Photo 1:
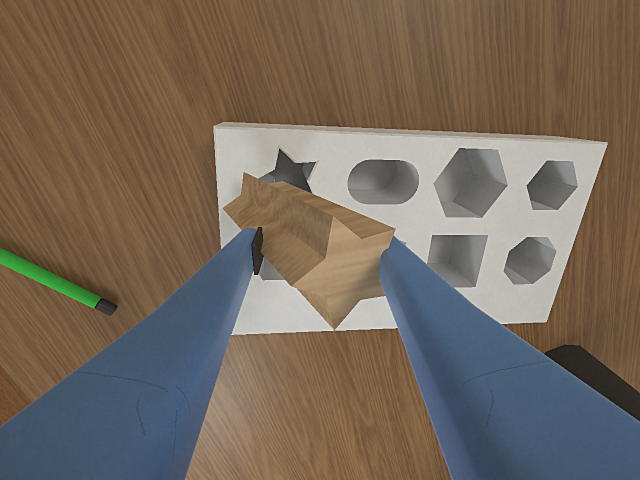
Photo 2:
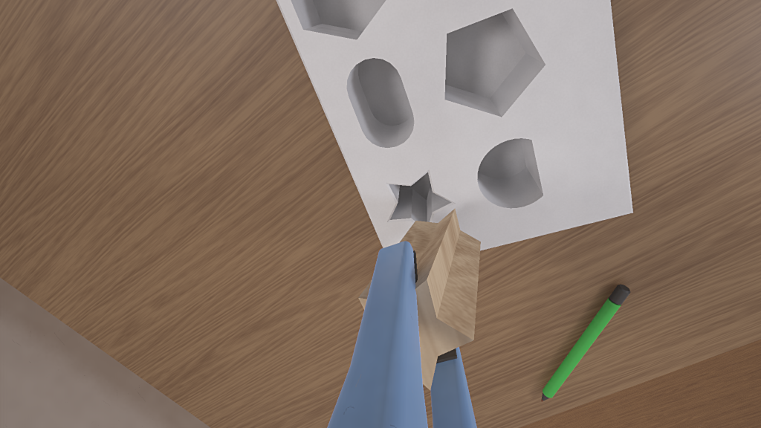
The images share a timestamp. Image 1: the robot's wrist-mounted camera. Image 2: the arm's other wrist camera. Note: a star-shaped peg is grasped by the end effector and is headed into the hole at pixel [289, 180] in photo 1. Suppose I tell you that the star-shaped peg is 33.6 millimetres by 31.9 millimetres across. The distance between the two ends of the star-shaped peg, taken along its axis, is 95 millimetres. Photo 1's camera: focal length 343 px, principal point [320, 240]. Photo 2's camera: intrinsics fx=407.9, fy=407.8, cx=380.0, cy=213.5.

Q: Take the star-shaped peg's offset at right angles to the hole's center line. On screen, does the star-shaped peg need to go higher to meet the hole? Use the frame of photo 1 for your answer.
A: Yes
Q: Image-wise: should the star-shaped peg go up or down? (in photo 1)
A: Up
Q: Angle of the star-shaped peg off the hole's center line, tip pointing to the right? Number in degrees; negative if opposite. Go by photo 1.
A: -18
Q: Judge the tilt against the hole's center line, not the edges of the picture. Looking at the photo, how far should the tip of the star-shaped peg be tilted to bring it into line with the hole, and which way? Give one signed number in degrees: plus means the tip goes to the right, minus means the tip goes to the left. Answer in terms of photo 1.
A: 18°
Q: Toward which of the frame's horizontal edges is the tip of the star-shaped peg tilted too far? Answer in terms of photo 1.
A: Toward the bottom edge
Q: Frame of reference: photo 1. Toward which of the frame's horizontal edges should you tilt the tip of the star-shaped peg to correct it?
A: Toward the top edge
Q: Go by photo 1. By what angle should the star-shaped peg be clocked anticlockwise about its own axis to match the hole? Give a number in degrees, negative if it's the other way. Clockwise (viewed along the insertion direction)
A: -3
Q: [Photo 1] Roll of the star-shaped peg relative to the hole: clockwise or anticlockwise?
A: anticlockwise
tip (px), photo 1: [257, 203]
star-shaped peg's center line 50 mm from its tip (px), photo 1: [292, 229]
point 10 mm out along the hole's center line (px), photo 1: [290, 184]
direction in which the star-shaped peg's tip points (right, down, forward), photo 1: [-0.43, -0.29, 0.86]
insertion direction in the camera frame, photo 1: [-0.13, -0.37, 0.92]
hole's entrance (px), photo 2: [416, 203]
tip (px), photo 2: [444, 241]
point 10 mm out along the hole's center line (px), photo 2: [416, 212]
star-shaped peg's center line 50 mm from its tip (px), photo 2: [431, 276]
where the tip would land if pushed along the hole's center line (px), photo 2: [443, 225]
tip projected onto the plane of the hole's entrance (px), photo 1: [258, 196]
